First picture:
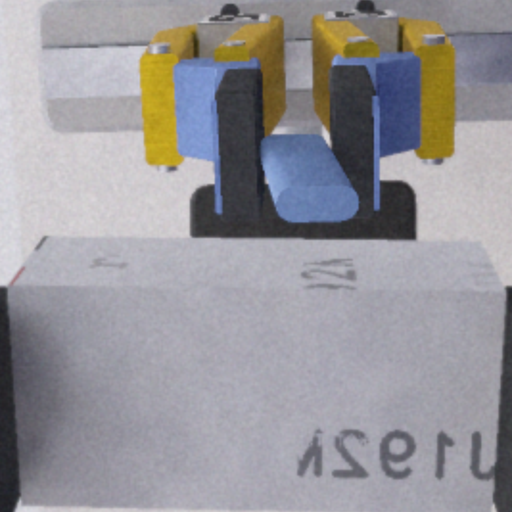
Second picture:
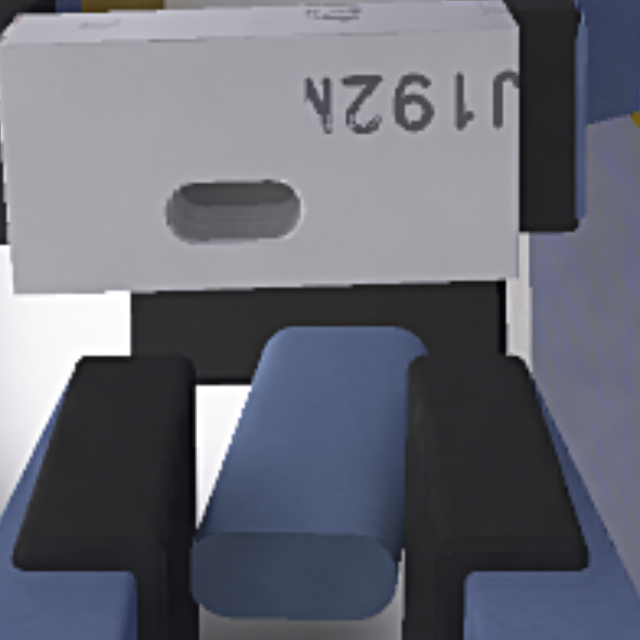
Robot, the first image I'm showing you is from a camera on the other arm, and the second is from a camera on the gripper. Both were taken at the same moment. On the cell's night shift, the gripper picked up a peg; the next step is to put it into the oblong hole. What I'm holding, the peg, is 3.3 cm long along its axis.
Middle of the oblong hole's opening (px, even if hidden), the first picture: (237, 303)
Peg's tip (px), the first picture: (317, 203)
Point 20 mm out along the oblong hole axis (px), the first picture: (246, 248)
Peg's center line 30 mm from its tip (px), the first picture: (295, 154)
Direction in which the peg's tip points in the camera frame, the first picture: [0.07, 0.30, -0.95]
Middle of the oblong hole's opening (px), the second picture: (234, 211)
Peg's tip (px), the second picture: (345, 361)
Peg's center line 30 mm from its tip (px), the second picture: (297, 548)
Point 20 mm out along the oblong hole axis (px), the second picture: (226, 276)
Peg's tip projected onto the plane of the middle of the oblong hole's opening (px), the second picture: (336, 212)
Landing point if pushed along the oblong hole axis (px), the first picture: (322, 300)
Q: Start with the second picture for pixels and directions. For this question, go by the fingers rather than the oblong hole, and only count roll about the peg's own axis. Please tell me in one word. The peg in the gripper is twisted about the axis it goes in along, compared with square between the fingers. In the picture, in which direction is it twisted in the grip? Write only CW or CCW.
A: CCW
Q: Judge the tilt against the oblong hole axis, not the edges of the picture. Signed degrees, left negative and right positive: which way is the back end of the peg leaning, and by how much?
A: -6°
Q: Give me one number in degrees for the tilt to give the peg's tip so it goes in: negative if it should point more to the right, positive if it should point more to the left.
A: +6°
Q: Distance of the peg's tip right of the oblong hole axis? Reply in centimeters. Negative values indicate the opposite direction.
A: 0.92
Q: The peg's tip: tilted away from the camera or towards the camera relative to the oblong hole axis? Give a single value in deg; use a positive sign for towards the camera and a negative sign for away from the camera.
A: 1
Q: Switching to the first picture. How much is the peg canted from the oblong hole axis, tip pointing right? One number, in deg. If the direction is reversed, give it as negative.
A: 6
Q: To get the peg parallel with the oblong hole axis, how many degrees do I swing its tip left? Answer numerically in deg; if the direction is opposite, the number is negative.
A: 6
